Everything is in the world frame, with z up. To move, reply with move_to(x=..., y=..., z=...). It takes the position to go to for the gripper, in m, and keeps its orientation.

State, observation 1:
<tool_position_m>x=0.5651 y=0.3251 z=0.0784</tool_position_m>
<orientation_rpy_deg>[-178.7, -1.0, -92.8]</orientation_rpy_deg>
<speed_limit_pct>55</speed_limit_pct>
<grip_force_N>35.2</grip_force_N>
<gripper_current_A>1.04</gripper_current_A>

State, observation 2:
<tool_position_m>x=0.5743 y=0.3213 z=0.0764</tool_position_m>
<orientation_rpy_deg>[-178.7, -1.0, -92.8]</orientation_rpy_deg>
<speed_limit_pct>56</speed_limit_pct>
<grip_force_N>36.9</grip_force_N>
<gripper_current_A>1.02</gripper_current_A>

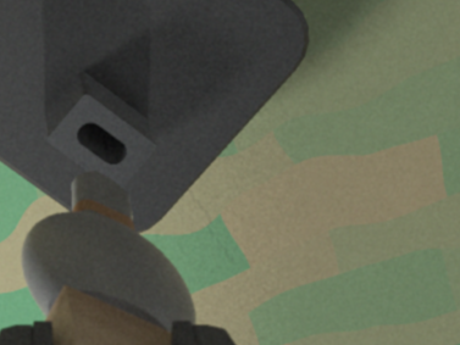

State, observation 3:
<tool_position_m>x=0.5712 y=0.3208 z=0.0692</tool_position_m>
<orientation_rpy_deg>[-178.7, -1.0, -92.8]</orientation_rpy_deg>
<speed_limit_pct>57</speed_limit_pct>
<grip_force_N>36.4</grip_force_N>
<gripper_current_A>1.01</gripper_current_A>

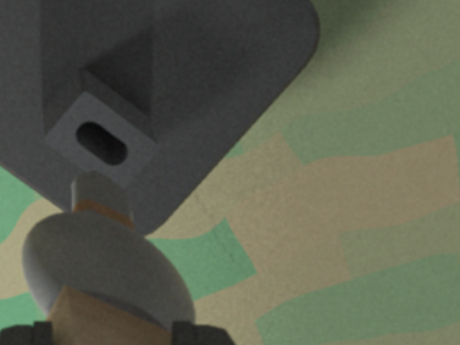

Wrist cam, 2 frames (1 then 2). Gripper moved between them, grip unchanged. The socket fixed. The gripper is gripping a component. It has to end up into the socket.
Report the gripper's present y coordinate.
0.3208
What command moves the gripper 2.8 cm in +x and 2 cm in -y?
move_to(x=0.5992, y=0.3008, z=0.0692)
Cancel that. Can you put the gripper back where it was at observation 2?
move_to(x=0.5743, y=0.3213, z=0.0764)
